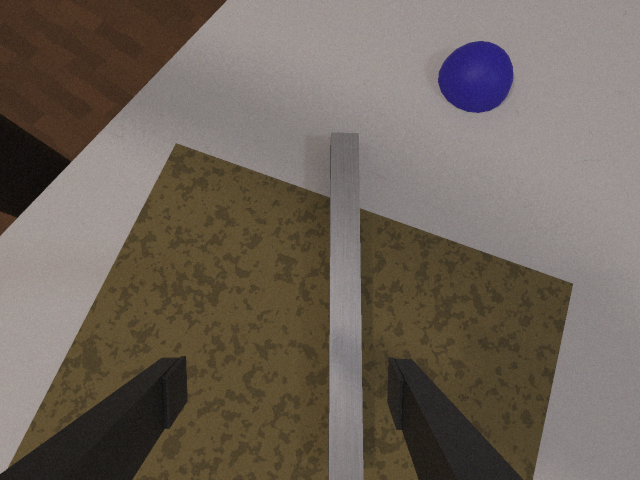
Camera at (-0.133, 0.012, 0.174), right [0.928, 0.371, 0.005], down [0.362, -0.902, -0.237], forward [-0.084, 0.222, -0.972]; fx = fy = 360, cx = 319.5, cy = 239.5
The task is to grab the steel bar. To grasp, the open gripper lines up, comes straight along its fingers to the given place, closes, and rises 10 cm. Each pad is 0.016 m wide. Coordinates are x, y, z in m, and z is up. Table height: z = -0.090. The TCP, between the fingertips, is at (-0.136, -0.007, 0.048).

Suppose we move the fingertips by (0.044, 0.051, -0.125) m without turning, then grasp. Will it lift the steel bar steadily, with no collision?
No.
